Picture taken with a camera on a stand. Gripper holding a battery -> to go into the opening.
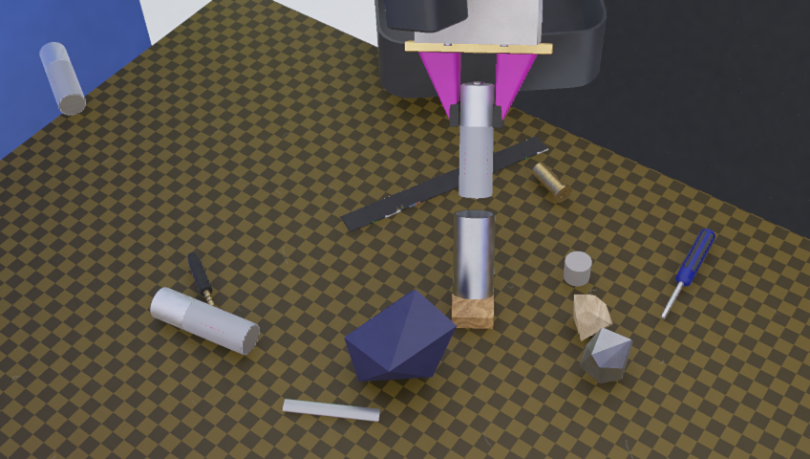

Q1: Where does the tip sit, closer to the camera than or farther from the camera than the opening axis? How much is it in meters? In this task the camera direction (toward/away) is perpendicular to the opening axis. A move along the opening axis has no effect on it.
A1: Hard to tell from this view: somewhere between 0.0030 m closer and 0.0100 m farther. A closer look or another angle would help.
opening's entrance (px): (474, 214)
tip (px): (475, 195)
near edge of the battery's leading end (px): (475, 198)
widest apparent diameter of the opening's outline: 37 px
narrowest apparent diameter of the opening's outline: 8 px
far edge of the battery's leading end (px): (475, 192)
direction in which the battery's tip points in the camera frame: [0.00, 0.97, 0.22]
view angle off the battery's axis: 79°
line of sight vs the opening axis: 78°
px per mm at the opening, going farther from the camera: 0.3
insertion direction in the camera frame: [-0.01, 0.97, 0.23]
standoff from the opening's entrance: 0.0119 m
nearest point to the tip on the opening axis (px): (475, 195)
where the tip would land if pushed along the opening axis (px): (475, 213)
